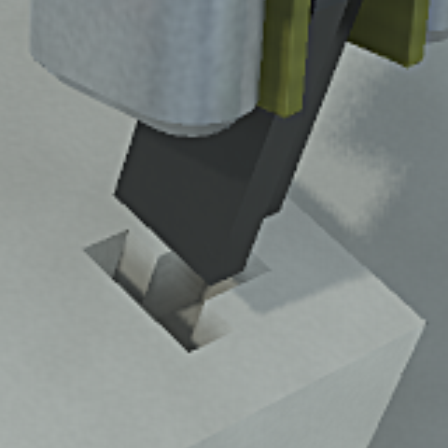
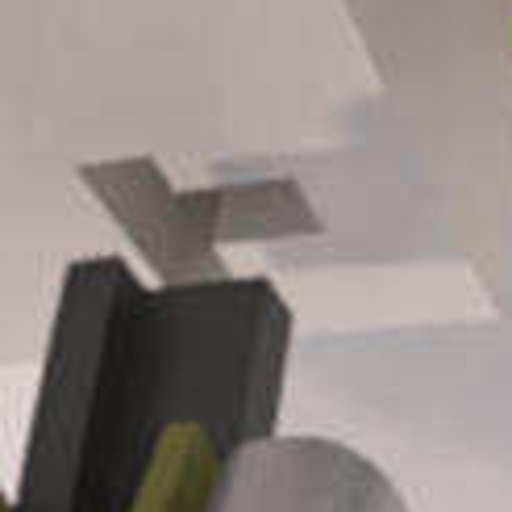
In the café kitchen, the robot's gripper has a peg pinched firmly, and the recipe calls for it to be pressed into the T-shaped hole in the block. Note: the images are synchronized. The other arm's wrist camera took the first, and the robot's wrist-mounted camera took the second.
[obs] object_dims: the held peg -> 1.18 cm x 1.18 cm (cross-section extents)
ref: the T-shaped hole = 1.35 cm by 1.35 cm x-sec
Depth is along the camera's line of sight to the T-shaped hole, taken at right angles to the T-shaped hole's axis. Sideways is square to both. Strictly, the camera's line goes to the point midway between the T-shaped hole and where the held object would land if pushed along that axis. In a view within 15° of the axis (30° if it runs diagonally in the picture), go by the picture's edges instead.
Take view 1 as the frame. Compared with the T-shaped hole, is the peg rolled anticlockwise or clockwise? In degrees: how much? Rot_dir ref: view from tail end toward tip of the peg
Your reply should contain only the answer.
0 deg
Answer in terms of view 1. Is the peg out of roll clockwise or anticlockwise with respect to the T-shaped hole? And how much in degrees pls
0 deg
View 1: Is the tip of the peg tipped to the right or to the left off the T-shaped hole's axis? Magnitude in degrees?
0 deg
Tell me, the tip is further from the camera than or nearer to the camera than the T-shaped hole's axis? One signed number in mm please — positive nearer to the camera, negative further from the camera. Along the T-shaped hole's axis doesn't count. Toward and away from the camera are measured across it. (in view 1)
0.0
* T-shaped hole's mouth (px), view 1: [192, 273]
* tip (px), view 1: [210, 223]
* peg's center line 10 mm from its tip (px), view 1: [244, 131]
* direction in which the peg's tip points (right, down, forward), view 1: [-0.27, 0.69, 0.67]
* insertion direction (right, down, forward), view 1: [-0.27, 0.69, 0.68]
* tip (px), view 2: [195, 296]
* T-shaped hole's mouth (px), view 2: [213, 217]
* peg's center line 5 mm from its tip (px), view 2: [181, 369]
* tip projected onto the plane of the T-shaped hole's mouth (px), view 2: [212, 217]
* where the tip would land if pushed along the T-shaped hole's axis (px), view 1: [192, 273]
